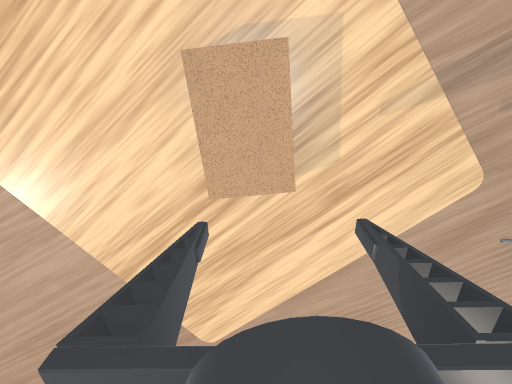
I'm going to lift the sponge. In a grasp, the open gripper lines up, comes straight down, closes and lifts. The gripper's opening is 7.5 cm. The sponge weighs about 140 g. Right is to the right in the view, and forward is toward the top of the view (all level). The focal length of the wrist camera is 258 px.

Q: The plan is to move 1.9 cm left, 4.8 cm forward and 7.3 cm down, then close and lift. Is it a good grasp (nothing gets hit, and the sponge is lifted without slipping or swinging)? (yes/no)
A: yes

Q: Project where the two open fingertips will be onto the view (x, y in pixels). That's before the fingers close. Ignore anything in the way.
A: (194, 114) and (302, 112)

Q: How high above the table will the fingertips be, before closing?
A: 1.3 cm

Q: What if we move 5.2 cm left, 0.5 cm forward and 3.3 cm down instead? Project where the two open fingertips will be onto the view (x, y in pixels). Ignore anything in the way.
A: (133, 193) and (253, 190)

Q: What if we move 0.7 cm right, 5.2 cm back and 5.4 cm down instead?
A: (234, 249) and (330, 248)

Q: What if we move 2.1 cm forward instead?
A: (205, 191) and (362, 188)

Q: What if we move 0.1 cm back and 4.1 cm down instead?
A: (219, 197) and (333, 194)

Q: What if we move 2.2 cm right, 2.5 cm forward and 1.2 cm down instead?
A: (251, 175) and (398, 172)

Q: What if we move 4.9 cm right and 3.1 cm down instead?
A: (296, 202) and (418, 200)

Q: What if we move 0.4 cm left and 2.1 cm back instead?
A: (203, 262) and (341, 259)

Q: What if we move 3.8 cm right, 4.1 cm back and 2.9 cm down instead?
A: (276, 258) and (387, 257)
